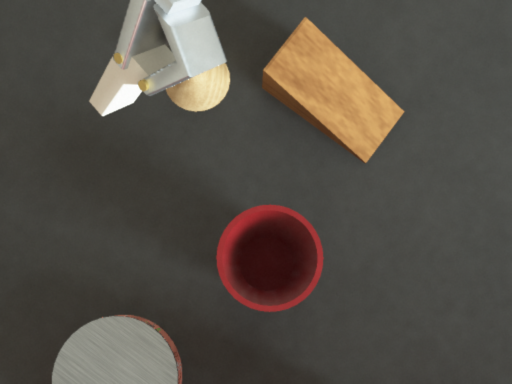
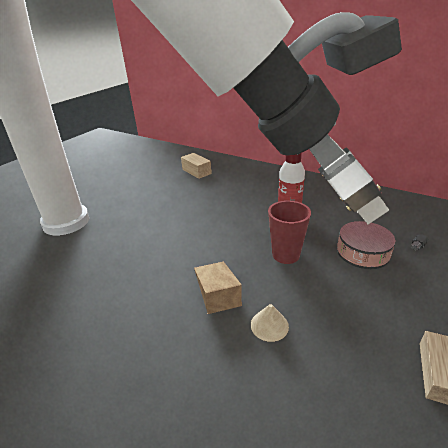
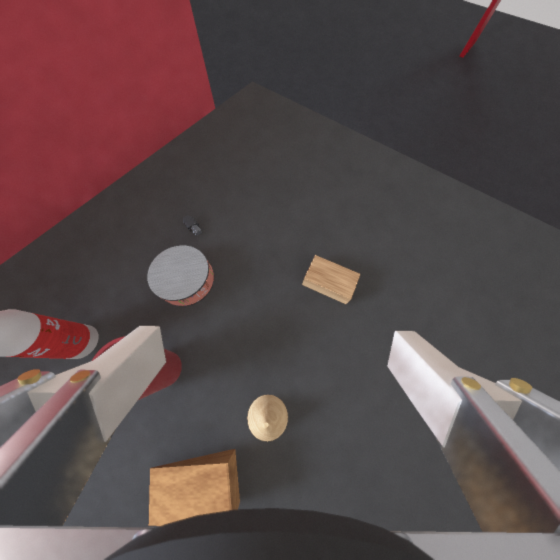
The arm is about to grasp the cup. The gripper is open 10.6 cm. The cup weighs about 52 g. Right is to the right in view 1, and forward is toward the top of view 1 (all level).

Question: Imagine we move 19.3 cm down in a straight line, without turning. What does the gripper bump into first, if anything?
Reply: Nothing
